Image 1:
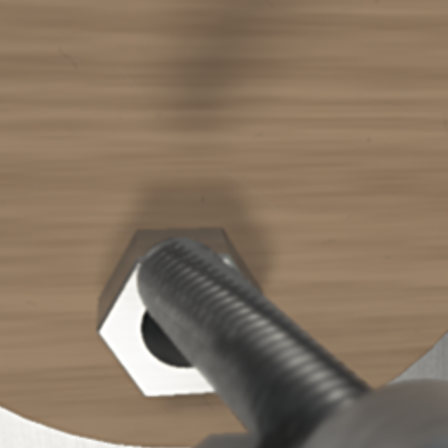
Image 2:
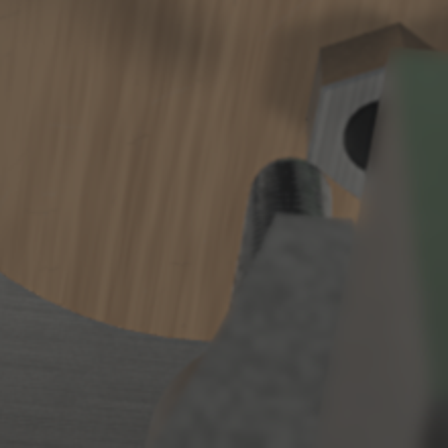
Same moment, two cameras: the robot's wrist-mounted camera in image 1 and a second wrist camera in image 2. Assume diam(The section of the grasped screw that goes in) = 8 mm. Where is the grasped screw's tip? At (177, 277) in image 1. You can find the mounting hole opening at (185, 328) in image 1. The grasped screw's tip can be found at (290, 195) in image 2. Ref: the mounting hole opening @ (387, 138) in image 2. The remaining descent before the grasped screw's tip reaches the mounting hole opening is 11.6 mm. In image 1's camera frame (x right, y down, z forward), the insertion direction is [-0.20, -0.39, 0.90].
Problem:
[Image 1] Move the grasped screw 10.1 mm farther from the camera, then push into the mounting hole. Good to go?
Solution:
No. Tilt the grasped screw's tail end 14° left and 2° farther from the camera, pivoting on its tip. Then make that move, and push it straight in.
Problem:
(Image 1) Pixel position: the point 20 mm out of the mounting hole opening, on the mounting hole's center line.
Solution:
(196, 418)
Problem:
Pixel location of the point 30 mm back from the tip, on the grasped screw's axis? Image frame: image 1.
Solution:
(298, 401)
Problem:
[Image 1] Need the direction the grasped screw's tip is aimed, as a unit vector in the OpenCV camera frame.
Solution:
[-0.43, -0.32, 0.85]
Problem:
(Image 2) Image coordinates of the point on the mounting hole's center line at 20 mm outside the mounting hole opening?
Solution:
(401, 255)
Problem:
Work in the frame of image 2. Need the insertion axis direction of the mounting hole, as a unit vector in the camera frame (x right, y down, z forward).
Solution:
[0.00, -0.36, 0.93]
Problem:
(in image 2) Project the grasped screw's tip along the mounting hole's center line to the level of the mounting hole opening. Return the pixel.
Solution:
(291, 131)
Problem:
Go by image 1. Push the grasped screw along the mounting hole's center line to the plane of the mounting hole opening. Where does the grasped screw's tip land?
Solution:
(172, 236)
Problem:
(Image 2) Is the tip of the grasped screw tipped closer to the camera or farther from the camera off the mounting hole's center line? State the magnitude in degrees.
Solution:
Farther, 14°
